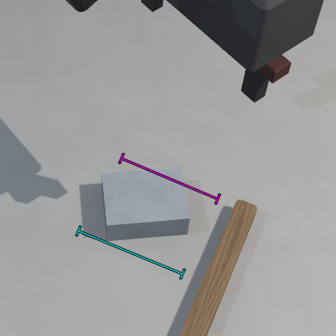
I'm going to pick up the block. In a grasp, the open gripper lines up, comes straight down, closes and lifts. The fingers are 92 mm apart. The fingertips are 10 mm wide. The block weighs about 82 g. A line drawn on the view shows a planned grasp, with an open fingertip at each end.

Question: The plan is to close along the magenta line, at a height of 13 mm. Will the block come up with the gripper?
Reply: No
